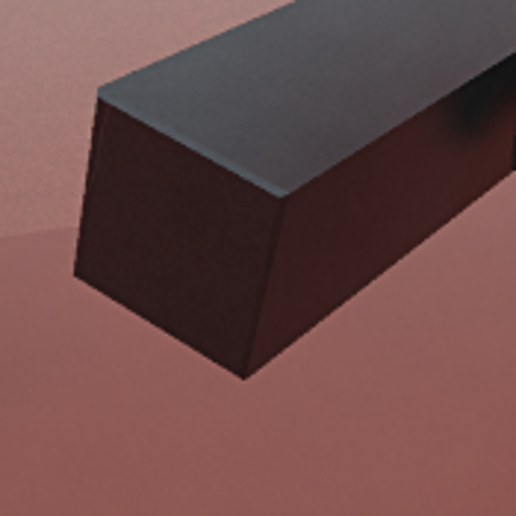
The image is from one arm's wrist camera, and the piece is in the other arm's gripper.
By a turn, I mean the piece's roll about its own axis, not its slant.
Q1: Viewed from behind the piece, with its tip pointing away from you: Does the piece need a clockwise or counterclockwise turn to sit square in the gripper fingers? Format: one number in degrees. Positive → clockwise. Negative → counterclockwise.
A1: +13
